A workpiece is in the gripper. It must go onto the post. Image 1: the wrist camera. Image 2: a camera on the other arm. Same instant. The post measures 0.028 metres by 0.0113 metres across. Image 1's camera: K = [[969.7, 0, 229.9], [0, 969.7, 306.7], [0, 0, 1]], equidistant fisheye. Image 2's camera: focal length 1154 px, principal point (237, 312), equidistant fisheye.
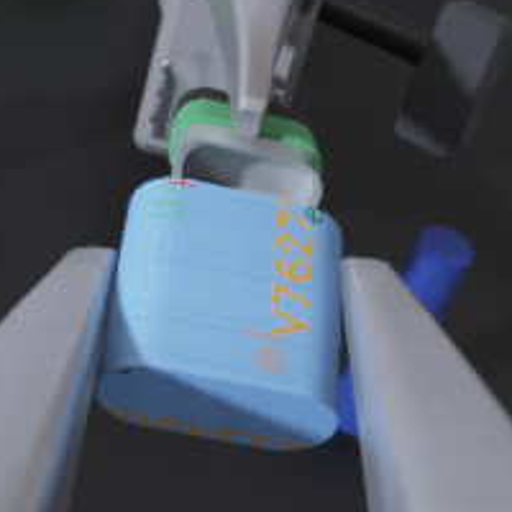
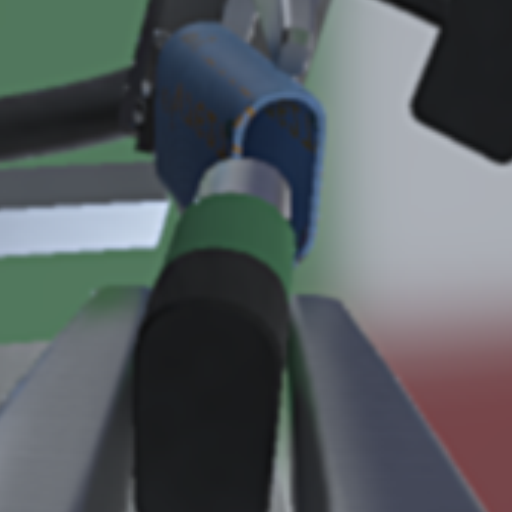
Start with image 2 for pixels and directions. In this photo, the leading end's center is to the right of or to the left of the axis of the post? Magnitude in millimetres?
3.1 mm right

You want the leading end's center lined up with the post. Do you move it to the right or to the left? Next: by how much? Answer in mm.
3.1 mm left

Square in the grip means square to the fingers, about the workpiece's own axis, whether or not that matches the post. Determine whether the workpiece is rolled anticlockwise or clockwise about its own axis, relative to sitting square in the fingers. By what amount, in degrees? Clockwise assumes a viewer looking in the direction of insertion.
13° clockwise

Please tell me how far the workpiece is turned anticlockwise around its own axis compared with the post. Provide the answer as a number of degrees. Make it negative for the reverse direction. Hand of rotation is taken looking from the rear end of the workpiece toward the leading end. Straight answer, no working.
0

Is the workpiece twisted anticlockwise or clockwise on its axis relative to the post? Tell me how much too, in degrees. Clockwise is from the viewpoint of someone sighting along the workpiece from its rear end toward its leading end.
0°

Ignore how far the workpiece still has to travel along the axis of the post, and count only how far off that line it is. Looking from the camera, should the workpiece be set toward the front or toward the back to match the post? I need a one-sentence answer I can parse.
It should be set toward the front.

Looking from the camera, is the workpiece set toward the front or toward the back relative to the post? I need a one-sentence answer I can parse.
It is set toward the back.
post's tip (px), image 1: (247, 180)
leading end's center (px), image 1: (235, 224)
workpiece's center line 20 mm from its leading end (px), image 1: (224, 334)
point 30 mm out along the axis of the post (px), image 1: (252, 240)
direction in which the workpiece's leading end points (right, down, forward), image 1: [0.08, -0.81, 0.58]
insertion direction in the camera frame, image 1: [-0.01, -0.43, 0.90]
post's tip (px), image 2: (240, 262)
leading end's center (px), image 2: (276, 188)
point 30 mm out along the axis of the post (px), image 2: (259, 172)
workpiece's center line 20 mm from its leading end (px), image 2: (225, 138)
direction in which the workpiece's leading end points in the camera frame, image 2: [0.40, 0.50, -0.76]
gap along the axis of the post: 32.5 mm
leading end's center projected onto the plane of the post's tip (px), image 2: (260, 288)
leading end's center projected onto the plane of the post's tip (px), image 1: (232, 162)

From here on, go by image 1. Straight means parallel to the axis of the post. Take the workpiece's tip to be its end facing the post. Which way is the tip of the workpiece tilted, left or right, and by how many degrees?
Right, 7 degrees
